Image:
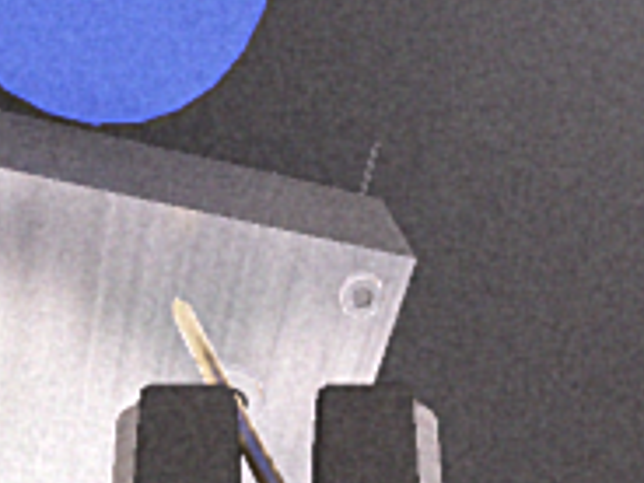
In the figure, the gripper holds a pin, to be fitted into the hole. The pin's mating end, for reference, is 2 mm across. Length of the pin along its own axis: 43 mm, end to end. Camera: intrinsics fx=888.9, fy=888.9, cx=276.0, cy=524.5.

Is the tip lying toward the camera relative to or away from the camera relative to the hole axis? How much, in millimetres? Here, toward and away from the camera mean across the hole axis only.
Toward, 18.2 mm

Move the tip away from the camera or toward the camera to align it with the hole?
Away
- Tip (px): (176, 300)
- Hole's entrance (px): (229, 404)
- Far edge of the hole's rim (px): (230, 420)
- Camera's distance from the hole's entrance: 11.6 cm
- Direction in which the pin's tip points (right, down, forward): [-0.29, -0.58, 0.76]
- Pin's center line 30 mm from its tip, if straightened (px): (177, 451)
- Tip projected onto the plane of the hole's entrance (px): (175, 269)
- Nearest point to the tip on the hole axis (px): (233, 440)
